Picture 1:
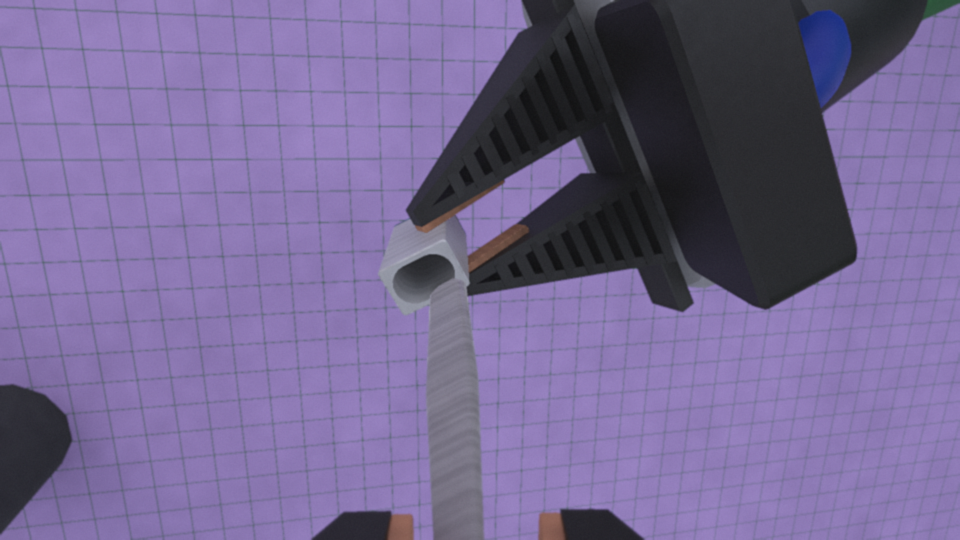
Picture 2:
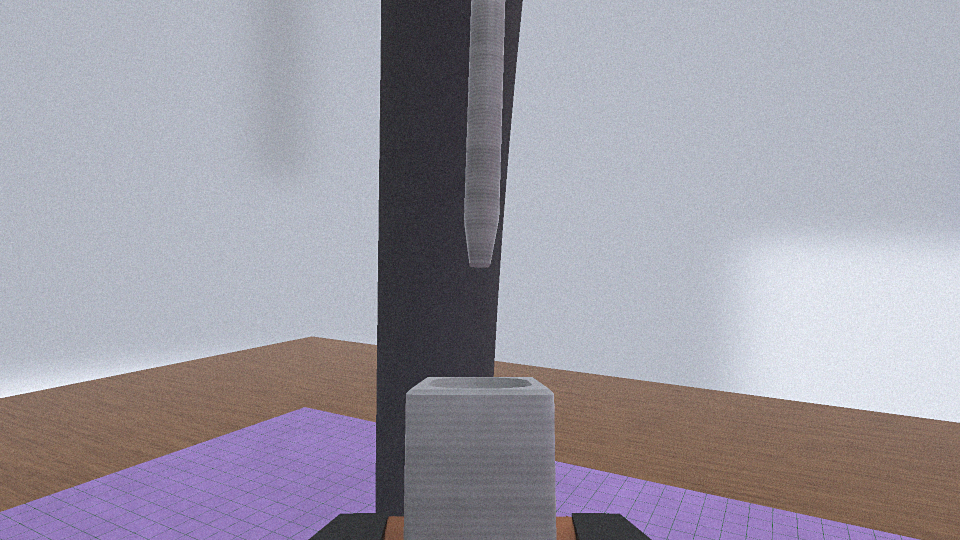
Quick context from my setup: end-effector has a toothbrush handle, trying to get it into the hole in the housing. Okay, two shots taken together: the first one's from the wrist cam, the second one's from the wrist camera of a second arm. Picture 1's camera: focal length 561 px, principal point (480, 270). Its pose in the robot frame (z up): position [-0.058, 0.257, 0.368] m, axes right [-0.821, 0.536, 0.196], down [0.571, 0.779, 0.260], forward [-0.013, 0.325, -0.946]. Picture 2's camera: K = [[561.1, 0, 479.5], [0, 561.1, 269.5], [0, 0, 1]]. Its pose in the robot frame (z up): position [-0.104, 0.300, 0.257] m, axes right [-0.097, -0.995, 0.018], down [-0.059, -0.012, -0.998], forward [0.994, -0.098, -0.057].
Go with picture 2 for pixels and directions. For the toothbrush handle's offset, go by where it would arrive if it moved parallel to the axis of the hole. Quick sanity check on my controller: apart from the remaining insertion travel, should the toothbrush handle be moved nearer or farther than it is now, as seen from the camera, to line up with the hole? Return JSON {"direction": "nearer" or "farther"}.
{"direction": "farther"}
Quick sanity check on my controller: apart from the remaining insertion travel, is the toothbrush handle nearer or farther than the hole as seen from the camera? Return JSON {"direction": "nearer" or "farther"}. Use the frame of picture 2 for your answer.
{"direction": "nearer"}
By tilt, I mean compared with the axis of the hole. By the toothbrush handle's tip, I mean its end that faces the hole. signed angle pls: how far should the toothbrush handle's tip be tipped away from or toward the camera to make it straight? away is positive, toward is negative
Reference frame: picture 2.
-3°
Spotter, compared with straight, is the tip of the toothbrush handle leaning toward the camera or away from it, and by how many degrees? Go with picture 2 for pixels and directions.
Away from the camera, 3°
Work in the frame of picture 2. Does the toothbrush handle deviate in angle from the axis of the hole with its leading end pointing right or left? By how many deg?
2° left
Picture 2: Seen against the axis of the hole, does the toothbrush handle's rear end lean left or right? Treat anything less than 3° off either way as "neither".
neither
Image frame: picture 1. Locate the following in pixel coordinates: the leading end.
(447, 285)
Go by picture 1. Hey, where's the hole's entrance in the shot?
(423, 279)
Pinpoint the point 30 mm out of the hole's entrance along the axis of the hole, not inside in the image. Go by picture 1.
(415, 340)
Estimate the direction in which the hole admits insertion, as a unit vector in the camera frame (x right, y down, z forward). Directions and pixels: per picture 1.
[-0.04, -0.36, 0.93]
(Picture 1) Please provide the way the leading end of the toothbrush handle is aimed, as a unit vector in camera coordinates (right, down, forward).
[-0.07, -0.31, 0.95]
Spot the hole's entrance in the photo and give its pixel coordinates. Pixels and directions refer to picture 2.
(480, 382)
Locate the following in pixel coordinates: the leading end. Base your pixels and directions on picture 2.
(479, 265)
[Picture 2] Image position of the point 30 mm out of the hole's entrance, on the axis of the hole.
(480, 100)
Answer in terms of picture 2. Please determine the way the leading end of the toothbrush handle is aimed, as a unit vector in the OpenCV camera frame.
[-0.03, 1.00, -0.08]
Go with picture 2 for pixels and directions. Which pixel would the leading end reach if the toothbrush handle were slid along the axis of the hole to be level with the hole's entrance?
(479, 387)
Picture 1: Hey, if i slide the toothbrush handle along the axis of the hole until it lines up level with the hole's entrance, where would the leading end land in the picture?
(448, 267)
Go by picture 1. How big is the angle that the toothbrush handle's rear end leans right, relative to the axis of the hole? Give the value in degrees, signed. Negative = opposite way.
1
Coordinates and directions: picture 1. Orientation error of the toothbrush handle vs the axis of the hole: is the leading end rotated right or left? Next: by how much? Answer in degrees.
1° left
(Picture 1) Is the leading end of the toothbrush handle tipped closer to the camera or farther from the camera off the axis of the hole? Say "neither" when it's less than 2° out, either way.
farther
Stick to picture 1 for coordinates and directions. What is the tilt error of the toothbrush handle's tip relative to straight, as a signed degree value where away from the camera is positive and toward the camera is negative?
+3°
